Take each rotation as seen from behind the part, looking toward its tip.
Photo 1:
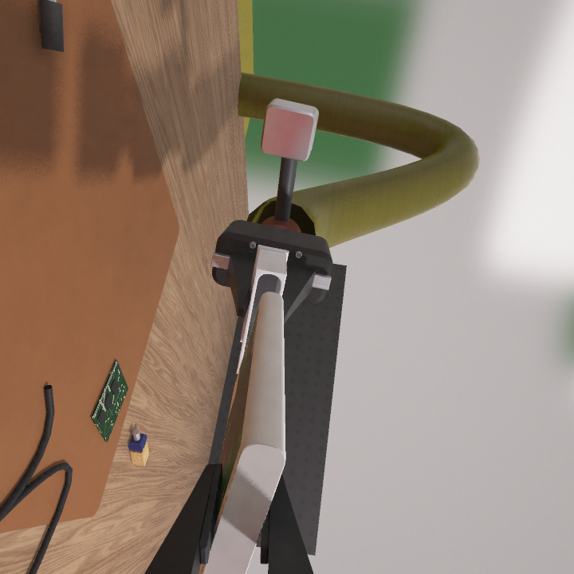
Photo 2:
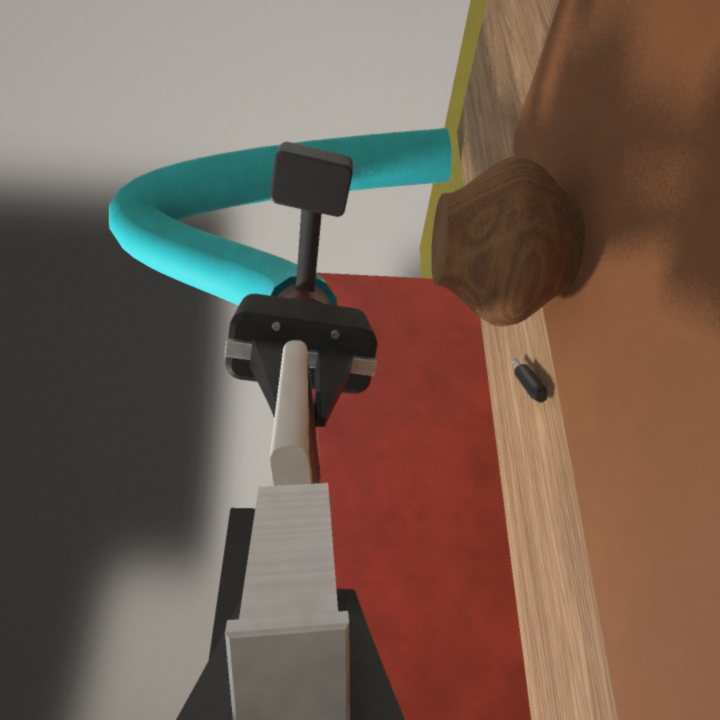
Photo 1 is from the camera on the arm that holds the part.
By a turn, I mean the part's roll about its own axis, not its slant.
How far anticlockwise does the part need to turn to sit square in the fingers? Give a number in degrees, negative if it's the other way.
+15
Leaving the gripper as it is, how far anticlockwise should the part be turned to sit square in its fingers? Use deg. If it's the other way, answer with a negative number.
+15
